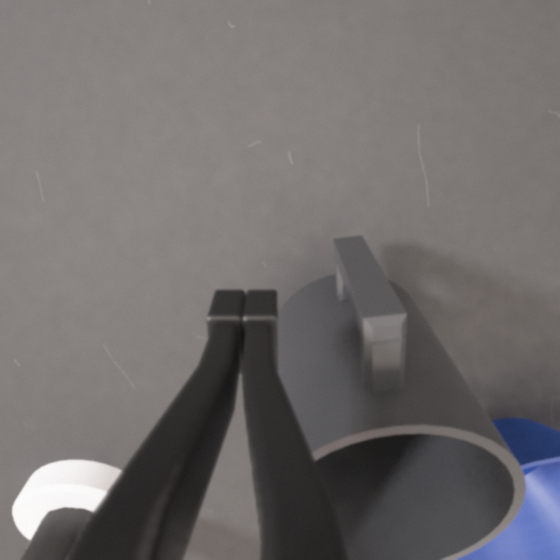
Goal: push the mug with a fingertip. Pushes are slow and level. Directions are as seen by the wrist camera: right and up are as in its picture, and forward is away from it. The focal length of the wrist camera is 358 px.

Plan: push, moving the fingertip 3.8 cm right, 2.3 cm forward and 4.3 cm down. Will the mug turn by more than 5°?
No.

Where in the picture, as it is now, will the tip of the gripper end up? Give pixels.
(358, 429)

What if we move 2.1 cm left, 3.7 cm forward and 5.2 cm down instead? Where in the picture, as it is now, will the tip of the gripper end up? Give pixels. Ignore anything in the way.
(201, 438)

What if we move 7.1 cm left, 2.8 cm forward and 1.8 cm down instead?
(62, 356)

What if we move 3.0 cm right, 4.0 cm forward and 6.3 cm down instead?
(332, 462)

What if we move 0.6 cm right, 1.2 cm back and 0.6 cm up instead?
(266, 297)

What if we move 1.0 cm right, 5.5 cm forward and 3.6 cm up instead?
(281, 221)

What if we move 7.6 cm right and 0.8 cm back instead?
(529, 319)

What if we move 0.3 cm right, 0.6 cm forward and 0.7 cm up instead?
(257, 292)
